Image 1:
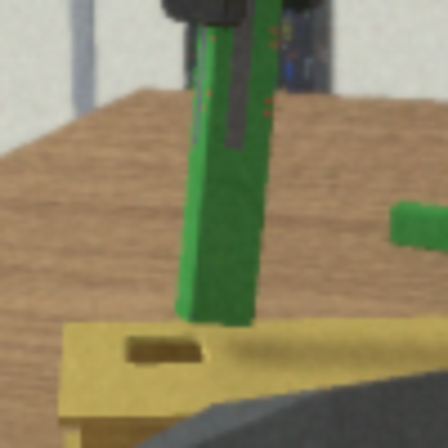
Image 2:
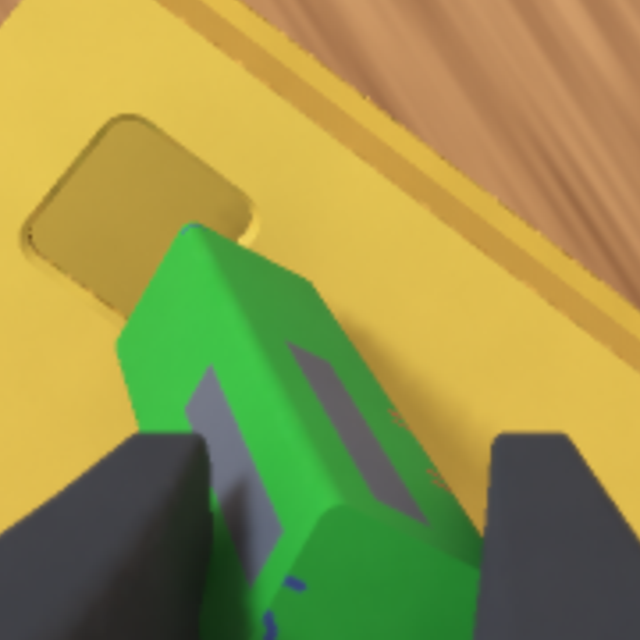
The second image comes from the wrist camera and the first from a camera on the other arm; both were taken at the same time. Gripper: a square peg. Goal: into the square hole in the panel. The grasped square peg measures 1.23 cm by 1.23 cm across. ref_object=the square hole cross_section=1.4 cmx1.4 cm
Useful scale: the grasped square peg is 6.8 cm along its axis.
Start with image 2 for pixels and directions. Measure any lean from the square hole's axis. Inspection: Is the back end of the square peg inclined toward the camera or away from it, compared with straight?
The back end is inclined 6° toward the camera.
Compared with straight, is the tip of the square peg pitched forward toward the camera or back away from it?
The tip is pitched back away from the camera.
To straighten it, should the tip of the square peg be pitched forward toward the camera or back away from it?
The tip should be pitched forward toward the camera.
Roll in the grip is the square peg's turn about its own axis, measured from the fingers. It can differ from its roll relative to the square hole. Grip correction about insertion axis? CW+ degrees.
-31°
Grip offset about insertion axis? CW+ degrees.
+31°
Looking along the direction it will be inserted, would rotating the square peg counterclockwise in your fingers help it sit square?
Yes
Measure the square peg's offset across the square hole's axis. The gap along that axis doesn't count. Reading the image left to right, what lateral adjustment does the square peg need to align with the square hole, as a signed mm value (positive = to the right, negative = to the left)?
-7.6 mm
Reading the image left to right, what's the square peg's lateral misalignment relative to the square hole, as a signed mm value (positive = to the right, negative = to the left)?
+7.6 mm
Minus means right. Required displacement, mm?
7.6 mm
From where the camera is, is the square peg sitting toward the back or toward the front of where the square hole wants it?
back
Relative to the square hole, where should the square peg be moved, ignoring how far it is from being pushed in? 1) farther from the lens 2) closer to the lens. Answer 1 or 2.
2
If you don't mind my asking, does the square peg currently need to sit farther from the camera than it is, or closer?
closer
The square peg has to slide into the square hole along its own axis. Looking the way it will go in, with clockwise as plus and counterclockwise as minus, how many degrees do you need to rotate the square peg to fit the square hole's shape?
+8°
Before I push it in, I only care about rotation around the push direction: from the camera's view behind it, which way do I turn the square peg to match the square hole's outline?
Clockwise
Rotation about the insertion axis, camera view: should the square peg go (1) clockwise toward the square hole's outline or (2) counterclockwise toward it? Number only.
1
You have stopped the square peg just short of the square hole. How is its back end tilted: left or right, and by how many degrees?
Right, 9°
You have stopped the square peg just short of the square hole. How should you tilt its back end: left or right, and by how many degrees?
Left, 9°
